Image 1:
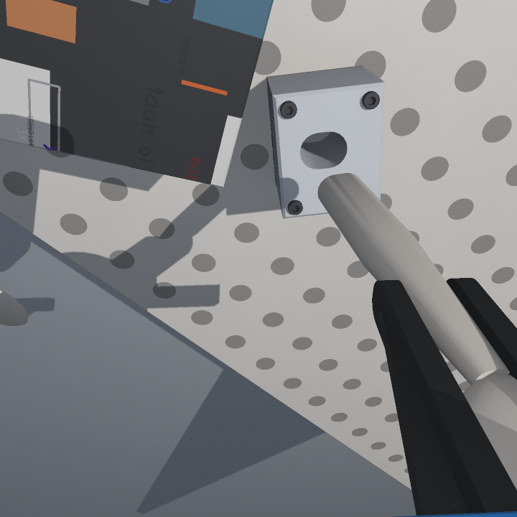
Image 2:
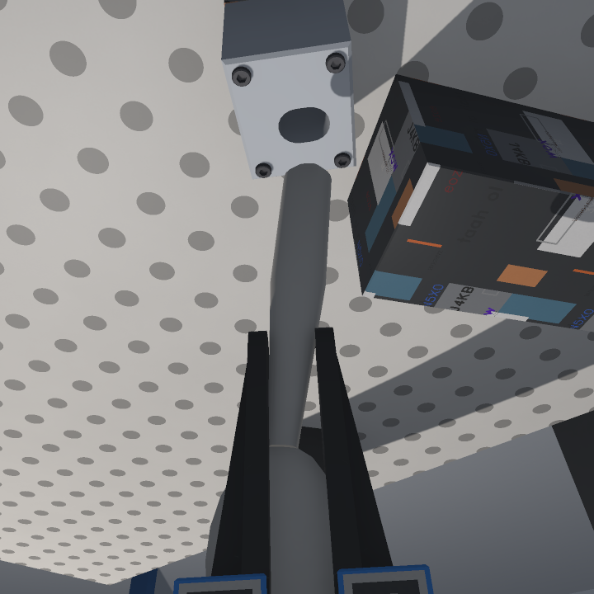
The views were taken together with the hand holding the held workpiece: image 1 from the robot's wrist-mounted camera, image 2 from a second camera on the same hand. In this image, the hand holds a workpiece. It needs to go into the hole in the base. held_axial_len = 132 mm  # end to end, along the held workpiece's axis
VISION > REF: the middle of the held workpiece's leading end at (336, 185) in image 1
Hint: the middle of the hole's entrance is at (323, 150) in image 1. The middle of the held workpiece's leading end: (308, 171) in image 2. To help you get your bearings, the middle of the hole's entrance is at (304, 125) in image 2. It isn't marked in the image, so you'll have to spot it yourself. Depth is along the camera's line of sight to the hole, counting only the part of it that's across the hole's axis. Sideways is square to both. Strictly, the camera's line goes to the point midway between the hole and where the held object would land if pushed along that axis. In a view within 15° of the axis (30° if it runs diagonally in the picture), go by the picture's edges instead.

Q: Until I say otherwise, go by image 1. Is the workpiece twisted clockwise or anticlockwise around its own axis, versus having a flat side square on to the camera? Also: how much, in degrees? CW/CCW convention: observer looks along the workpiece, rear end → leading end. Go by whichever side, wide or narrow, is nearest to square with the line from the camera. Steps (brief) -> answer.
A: Across its leading end, its midline runs from (323, 187) to (348, 183)
Square to the camera, that would run from (325, 193) to (346, 176)
So it's rolled about 34° clockwise
Answer: Clockwise, 34°

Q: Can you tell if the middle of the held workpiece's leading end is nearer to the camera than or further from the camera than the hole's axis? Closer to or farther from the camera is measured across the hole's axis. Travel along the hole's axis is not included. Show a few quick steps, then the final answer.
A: Image 1: leading end at (336, 185), hole at (323, 150)
Image 2: leading end at (308, 171), hole at (304, 125)
Let g be the gap along the axis, d the offset away from image 1's camera, and s the offset to the right in image 1
s ≈ -1.4 mm
In image 1 it looks 12.4 mm out along the axis: 0.35 g + 0.94 d + 0.01 s = 12.4
In image 2 it looks 14.3 mm out along the axis: 0.6 g - 0.72 d + 0.34 s = 14.3
Solving: g = 28.0 mm, d = 2.8 mm
Answer: Further

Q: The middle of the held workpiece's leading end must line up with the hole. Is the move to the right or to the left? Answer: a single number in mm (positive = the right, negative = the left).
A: 1.4

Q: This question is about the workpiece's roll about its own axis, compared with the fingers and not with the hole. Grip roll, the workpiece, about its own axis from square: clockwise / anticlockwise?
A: Anticlockwise

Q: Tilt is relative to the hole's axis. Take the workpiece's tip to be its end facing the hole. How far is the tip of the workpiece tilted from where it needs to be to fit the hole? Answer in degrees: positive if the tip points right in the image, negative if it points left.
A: -6°

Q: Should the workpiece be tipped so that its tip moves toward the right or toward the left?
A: Its tip should move toward the right.

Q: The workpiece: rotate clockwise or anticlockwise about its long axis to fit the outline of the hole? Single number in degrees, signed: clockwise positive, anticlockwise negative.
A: -1

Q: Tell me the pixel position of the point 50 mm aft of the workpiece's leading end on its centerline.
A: (395, 259)

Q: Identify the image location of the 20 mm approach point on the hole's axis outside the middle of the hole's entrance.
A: (332, 168)

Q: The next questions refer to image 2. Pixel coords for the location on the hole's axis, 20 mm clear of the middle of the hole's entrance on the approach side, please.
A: (307, 163)

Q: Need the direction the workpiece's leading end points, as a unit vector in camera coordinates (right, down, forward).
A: [0.08, -0.82, 0.57]

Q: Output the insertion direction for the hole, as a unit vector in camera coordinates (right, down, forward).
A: [-0.05, -0.82, 0.57]

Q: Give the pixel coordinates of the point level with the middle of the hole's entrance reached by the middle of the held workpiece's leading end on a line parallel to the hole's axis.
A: (303, 118)

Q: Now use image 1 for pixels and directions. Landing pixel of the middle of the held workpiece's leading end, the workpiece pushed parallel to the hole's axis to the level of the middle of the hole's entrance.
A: (323, 158)
